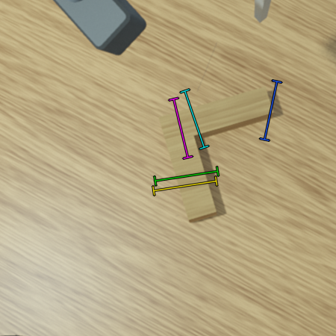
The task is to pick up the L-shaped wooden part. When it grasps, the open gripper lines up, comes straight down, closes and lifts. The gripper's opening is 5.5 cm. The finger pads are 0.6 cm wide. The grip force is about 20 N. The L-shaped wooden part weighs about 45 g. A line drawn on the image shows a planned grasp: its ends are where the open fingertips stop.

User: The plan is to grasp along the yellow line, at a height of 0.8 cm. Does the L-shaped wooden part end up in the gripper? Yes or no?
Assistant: Yes
